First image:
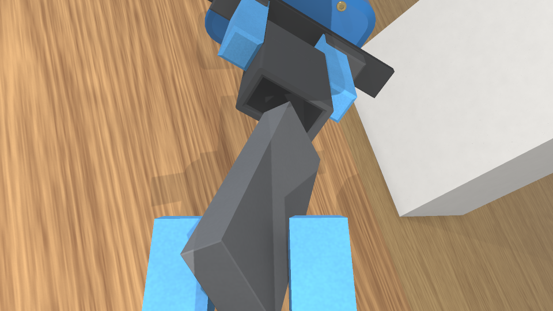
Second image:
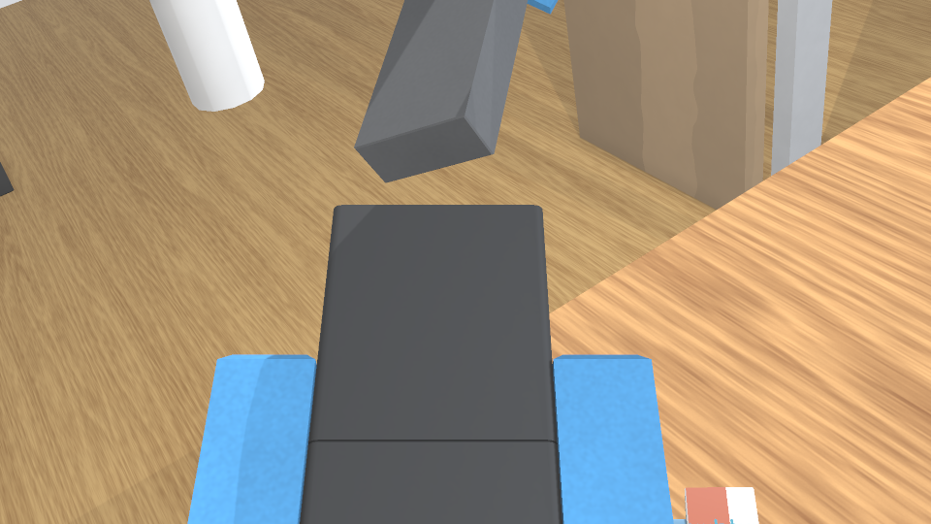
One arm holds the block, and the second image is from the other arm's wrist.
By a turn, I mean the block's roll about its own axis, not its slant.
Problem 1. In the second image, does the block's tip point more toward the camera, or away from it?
Toward
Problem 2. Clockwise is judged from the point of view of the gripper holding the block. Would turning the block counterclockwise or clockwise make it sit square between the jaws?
Clockwise
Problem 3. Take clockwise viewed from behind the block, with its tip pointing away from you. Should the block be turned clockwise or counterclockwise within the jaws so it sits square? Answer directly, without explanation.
Clockwise
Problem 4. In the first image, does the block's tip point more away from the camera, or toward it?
Away
